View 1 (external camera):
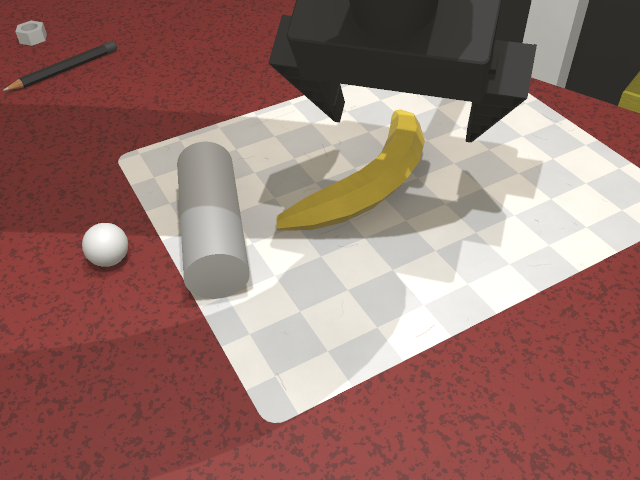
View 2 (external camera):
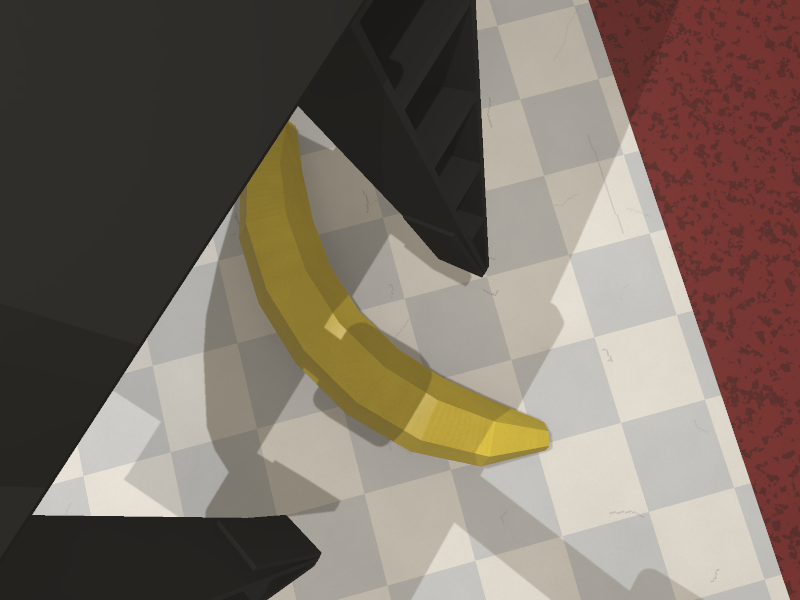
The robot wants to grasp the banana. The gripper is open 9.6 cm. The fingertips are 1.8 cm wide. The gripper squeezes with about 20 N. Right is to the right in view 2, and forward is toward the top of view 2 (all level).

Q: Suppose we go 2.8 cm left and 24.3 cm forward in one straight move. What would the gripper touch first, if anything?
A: The solid steel rod
